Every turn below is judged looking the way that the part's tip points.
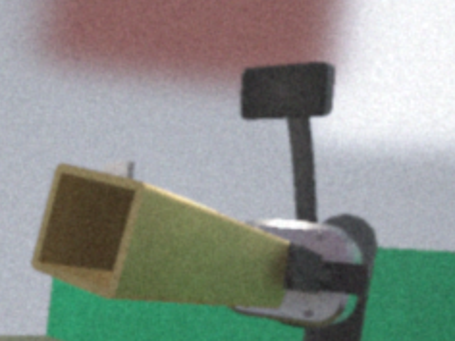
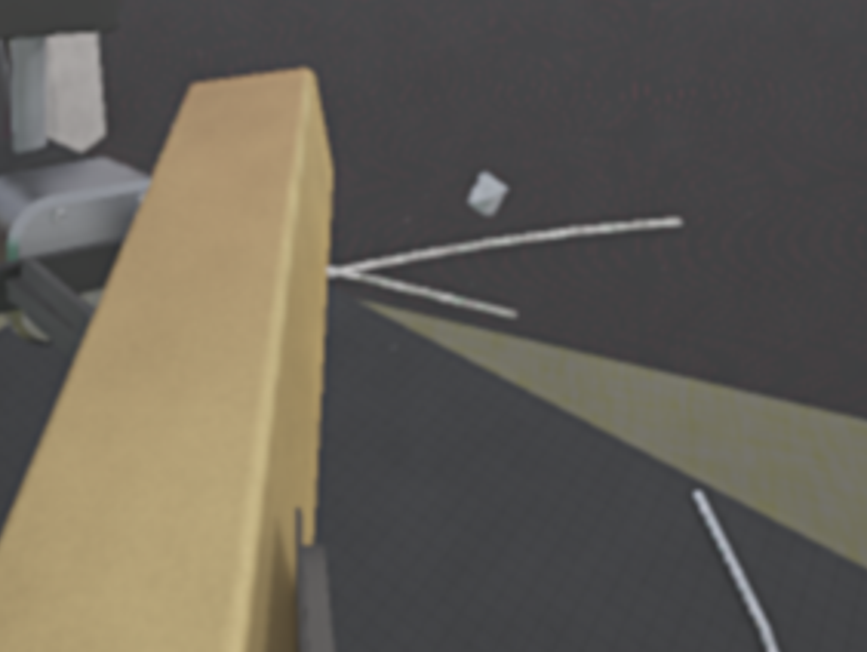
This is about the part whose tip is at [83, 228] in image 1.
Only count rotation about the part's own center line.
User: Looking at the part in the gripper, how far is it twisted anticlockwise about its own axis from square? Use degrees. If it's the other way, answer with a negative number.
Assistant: 10
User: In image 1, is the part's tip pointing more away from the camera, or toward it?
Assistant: Toward
